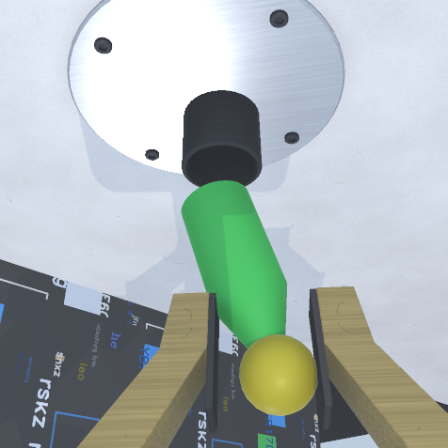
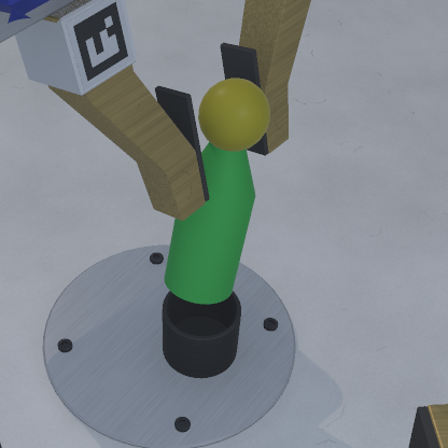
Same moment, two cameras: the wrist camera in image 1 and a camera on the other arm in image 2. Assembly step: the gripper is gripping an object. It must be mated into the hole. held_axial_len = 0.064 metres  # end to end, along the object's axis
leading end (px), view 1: (215, 203)
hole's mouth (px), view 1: (221, 168)
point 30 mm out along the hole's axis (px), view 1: (222, 253)
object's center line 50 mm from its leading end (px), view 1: (271, 355)
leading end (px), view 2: (198, 284)
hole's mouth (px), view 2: (201, 307)
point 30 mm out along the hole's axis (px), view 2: (205, 242)
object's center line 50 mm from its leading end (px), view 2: (230, 132)
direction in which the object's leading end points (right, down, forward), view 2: [-0.13, 0.79, 0.60]
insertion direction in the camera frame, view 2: [0.02, 0.62, 0.78]
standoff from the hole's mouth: 13.1 mm
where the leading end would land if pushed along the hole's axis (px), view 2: (197, 311)
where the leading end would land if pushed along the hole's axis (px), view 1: (215, 168)
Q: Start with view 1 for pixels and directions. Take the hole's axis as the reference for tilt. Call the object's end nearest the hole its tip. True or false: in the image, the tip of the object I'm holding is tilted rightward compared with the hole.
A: False
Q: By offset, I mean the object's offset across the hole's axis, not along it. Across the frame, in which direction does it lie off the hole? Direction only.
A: left
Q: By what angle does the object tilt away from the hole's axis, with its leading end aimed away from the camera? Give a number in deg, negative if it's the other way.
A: 5
